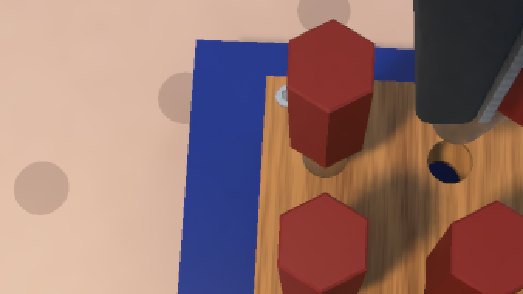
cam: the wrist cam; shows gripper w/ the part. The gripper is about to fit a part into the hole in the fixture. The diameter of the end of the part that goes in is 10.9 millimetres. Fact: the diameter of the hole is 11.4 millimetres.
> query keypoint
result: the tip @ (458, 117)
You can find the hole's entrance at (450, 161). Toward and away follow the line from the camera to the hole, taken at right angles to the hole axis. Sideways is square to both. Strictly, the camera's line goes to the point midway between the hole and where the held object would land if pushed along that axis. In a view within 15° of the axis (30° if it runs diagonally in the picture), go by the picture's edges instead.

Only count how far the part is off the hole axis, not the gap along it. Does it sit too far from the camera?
No.
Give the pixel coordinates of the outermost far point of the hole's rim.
(460, 142)
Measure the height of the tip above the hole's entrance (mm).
44 mm
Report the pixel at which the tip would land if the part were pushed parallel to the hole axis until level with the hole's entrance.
(427, 179)
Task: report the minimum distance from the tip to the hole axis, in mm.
7 mm
